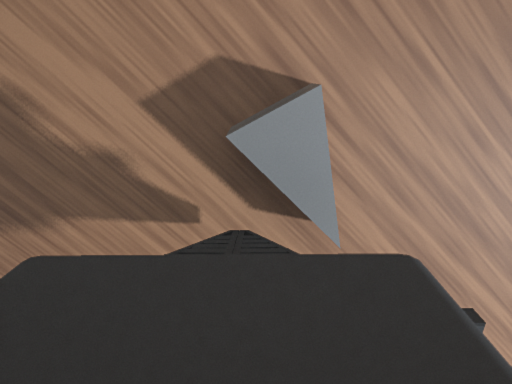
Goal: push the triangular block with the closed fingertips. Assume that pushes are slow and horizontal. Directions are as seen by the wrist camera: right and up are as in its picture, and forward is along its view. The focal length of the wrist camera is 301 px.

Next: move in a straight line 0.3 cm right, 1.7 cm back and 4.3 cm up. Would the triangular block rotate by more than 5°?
Yes

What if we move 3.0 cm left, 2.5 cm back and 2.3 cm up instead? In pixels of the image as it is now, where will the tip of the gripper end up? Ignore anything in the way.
(145, 181)
